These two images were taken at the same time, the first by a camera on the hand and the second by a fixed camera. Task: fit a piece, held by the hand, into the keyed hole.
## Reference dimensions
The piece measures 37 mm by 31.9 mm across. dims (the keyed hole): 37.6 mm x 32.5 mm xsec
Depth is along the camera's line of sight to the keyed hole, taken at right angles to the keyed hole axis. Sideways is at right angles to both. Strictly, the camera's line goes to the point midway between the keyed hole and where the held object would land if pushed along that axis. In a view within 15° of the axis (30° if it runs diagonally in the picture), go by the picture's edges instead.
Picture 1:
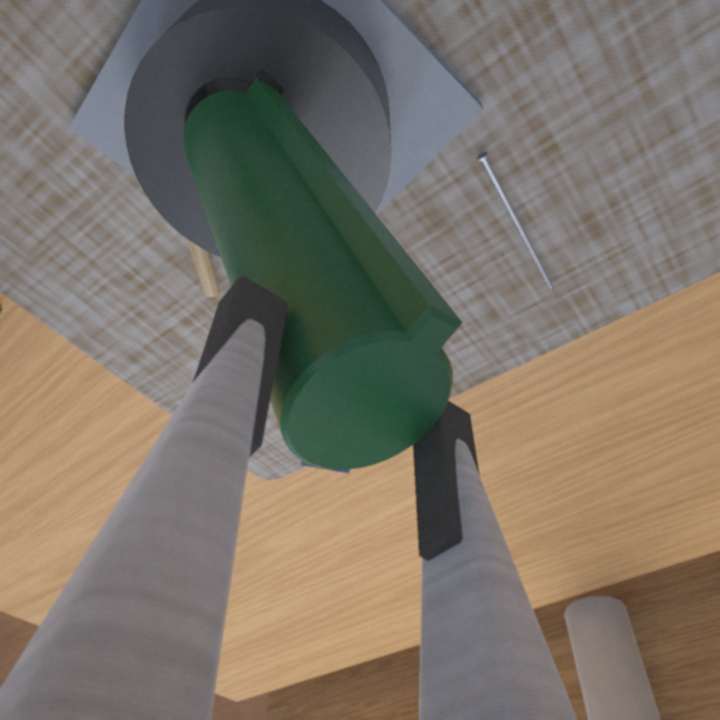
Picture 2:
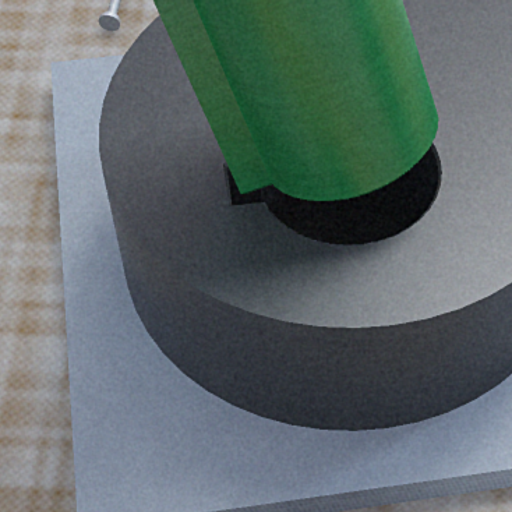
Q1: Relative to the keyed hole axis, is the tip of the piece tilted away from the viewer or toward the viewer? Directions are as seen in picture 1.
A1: Away
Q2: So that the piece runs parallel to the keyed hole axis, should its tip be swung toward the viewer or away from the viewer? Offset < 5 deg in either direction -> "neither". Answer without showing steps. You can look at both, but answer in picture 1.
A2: Toward
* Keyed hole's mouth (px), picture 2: (348, 170)
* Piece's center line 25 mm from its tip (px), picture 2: (308, 26)
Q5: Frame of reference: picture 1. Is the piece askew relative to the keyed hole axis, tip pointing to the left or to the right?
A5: Left
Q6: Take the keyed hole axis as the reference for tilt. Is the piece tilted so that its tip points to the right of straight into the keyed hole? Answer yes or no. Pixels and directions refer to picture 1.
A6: no
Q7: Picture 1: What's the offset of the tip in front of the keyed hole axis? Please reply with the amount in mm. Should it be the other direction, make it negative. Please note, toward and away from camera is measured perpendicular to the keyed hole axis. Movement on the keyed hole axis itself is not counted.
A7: -1
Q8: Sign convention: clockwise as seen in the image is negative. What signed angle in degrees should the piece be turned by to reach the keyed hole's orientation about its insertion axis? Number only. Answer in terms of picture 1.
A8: -4
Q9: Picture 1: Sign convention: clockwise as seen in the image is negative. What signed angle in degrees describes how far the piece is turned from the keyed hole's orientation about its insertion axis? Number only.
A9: 4
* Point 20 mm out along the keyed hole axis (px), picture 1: (223, 155)
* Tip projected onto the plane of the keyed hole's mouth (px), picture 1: (235, 134)
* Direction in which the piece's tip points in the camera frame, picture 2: [0.27, 0.68, 0.68]
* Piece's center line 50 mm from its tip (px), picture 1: (266, 206)
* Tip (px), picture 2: (352, 144)
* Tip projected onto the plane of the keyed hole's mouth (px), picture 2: (352, 165)
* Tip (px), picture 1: (232, 140)
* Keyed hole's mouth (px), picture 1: (234, 130)
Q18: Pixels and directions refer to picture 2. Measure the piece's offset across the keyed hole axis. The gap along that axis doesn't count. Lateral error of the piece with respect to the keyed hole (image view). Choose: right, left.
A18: Right
